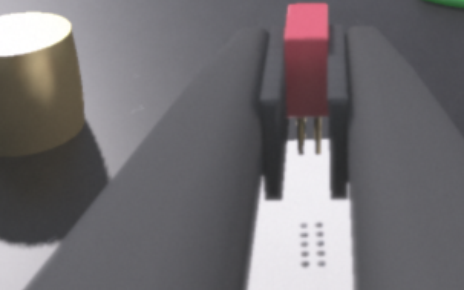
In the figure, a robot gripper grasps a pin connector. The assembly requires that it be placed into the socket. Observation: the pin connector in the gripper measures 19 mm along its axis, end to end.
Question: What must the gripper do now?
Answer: Twist the pin connector 3° anticlockwise, as seen from its rear end. Then slide it straight in.
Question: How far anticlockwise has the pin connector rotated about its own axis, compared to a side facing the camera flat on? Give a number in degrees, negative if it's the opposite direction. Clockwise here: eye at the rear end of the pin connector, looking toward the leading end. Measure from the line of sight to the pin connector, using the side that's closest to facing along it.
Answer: -2
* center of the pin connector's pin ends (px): [310, 136]
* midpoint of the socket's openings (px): [312, 243]
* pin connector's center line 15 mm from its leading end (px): [307, 47]
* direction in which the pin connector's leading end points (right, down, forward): [0.02, 0.95, 0.30]
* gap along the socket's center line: 19.2 mm
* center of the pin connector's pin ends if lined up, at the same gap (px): [309, 137]
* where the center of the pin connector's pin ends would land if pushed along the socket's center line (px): [312, 243]
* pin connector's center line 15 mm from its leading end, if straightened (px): [307, 47]
